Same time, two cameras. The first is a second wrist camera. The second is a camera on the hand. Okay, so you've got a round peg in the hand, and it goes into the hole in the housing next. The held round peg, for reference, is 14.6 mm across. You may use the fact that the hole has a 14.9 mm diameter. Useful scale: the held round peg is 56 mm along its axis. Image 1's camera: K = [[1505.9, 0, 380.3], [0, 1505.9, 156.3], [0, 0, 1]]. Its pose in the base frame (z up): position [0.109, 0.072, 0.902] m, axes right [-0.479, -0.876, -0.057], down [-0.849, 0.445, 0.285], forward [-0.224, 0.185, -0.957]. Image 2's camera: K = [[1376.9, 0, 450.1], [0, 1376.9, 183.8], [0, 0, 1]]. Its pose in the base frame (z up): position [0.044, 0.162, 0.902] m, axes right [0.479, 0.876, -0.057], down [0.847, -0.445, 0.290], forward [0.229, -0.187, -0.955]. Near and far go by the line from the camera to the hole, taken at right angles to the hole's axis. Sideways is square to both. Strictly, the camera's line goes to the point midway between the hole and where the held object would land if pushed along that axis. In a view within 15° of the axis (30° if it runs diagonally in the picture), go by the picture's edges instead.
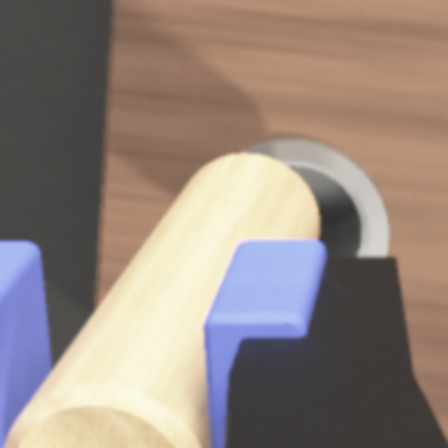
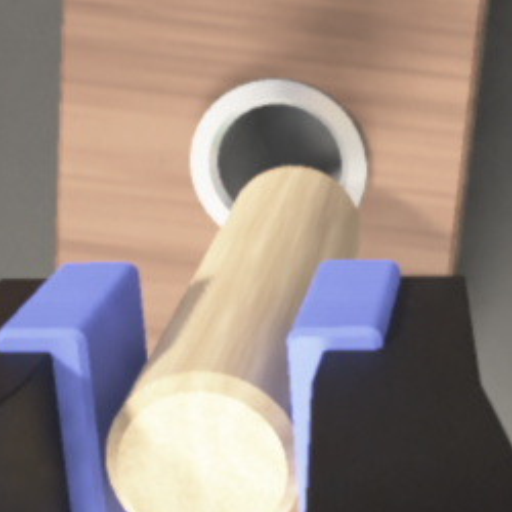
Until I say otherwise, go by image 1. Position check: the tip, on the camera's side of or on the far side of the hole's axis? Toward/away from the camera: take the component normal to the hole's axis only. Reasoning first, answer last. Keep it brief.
Image 1: tip at [250, 218], hole at [293, 233]
Image 2: tip at [296, 226], hole at [278, 166]
Let g be the gap along the axis, d the offset away from image 1's camera, and s the offset to the right in image 1
s ≈ -4.8 mm
In image 1 it looks 0.0 mm out along the axis: 0.35 g + 0.94 d + 0.04 s = 0.0
In image 2 it looks 4.5 mm out along the axis: 0.33 g - 0.92 d + 0.2 s = 4.5
Solving: g = 8.4 mm, d = -2.9 mm
Answer: camera's side

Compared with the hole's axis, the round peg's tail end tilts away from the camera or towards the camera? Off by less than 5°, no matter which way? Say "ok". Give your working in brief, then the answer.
If it were straight, the round peg would be seen about 21° from end-on
It's seen about 22° from end-on
Its tail end leans 22 - 21 = 1° away from the camera, so its tip points towards the camera
Answer: ok

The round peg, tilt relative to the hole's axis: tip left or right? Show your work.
Tip at [250, 218]
30 mm back along its center line: [186, 335]
If it were straight, that would be at [200, 334]
The difference has a component of 13.2 px left
At about 11.96 px/mm, that's 13.2 / 11.96 = 1.1 mm
Its tail end leans asin(1.1 / 30) = 2° that way, so its tip points right
Answer: right
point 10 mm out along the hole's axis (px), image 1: [282, 266]
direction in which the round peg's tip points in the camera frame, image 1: [0.10, -0.29, 0.95]
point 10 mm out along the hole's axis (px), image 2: [262, 191]
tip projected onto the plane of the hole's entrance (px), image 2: [308, 203]
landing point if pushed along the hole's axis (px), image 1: [261, 193]
